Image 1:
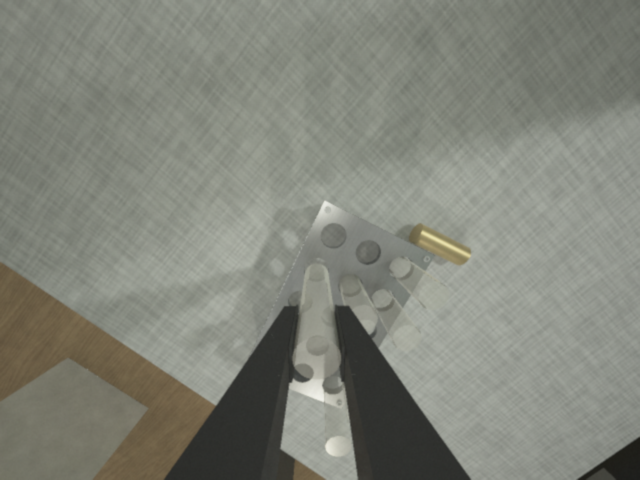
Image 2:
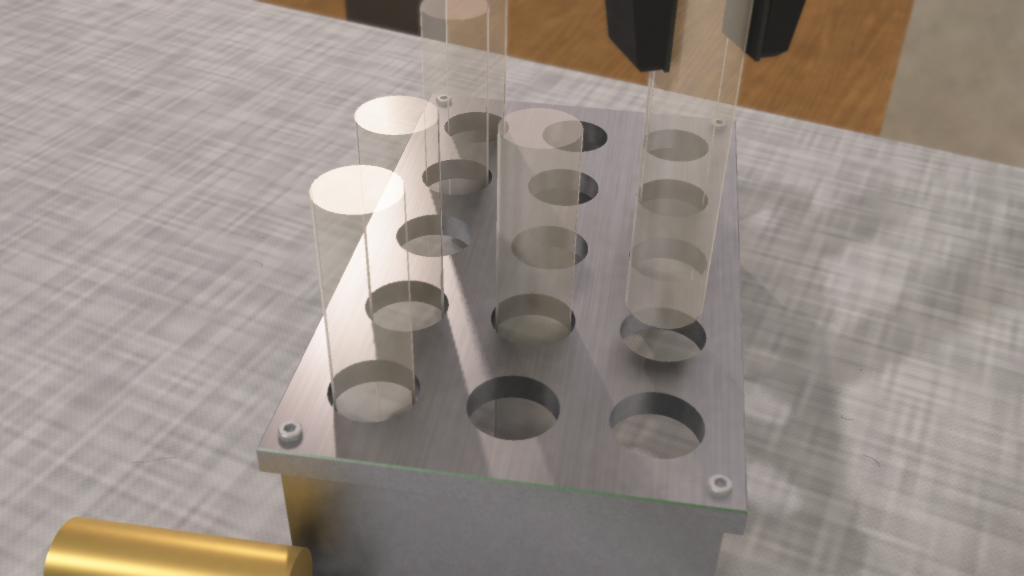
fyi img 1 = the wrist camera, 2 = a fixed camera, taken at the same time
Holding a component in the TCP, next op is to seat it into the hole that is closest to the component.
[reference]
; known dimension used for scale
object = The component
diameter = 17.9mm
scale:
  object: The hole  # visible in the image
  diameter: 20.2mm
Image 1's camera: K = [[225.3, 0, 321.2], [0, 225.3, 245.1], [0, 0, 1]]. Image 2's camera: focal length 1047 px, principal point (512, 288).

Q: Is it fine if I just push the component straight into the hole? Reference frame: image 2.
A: Yes. It's lined up and straight, so guide it straight in.
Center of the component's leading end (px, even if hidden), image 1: (316, 274)
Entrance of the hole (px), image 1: (316, 270)
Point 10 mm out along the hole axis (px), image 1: (316, 274)
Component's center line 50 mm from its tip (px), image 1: (316, 304)
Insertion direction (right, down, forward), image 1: [-0.02, -0.22, 0.98]
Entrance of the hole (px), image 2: (663, 333)
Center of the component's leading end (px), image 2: (663, 306)
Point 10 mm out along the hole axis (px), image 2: (667, 299)
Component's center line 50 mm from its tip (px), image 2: (689, 112)
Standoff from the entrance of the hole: 7.2 mm
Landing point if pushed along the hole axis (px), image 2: (660, 331)
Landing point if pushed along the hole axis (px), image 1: (316, 271)

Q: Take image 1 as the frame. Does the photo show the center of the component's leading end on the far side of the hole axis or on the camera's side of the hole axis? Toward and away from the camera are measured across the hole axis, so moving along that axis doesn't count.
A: Far side
